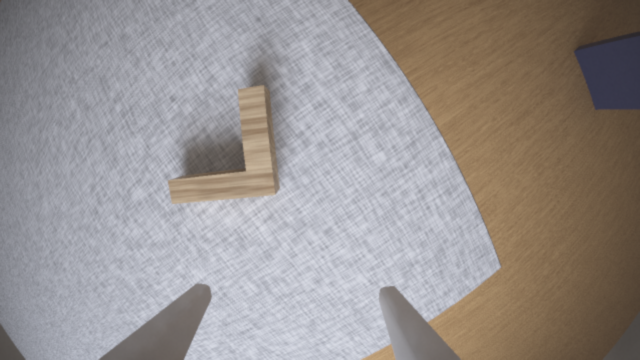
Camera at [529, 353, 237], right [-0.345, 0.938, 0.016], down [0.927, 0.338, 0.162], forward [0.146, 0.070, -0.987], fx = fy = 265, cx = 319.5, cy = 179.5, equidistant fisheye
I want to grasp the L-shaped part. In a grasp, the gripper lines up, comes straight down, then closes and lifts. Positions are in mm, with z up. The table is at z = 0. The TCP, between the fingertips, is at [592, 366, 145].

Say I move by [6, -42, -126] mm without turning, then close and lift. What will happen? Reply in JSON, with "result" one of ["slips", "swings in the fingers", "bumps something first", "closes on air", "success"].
{"result": "bumps something first"}

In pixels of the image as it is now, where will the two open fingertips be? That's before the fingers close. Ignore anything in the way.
[218, 201] and [298, 202]
